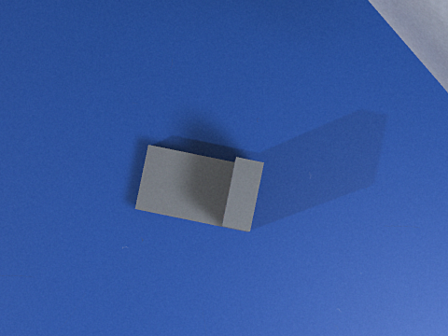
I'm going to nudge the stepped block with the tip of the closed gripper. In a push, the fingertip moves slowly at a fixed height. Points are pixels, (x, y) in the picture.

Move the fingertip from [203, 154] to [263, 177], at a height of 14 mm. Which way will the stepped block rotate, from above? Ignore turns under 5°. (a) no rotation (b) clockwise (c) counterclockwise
b
